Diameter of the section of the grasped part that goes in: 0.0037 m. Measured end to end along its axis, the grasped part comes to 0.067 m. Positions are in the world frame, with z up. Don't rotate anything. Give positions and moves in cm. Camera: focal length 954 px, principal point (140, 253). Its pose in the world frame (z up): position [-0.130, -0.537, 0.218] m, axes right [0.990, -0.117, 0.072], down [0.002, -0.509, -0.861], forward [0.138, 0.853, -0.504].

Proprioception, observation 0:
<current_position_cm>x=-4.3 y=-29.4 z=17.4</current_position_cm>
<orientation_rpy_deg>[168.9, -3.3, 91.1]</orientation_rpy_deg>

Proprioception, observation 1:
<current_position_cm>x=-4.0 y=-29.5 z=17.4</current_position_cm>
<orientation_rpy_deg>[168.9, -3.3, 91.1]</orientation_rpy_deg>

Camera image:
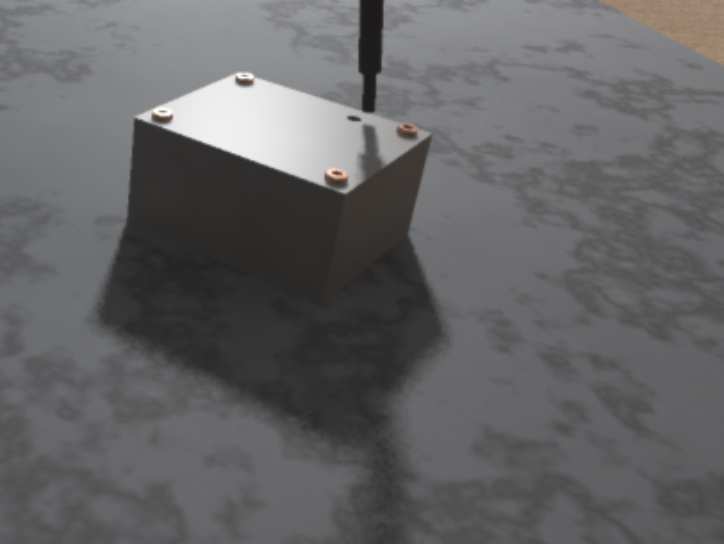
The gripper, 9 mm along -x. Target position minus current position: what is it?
x=-0.9 y=0.0 z=0.0
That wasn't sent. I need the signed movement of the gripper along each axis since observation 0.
x=0.3 y=-0.1 z=0.0
